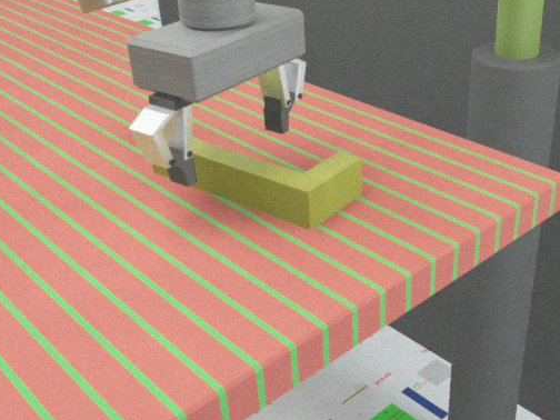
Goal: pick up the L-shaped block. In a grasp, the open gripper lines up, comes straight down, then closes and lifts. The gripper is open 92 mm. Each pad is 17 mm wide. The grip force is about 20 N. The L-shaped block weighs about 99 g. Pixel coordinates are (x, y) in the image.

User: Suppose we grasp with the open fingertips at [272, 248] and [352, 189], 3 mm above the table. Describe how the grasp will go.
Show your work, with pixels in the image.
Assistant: Way in: a finger hits the L-shaped block at [359, 159].
Answer: A finger hits the L-shaped block on the way in.
